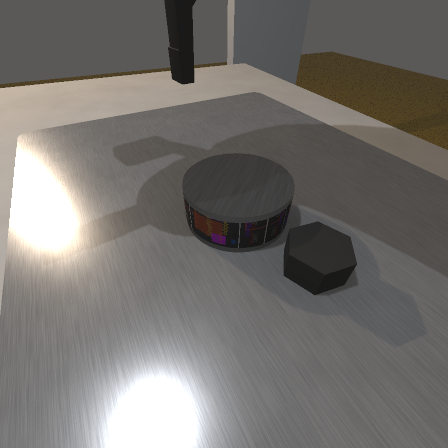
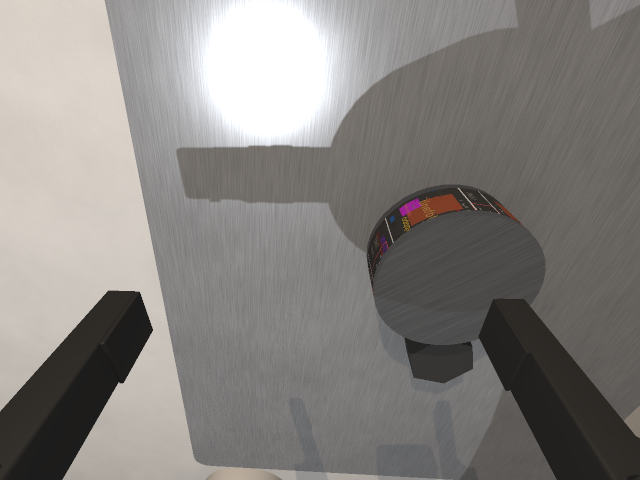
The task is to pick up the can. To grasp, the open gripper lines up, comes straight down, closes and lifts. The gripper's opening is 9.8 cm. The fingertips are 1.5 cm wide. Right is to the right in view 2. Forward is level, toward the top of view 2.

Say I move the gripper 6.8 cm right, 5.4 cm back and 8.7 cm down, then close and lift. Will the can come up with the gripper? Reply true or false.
true

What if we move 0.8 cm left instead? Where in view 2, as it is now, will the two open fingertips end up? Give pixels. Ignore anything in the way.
[120, 311] and [458, 318]

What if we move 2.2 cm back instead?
[166, 361] and [467, 367]
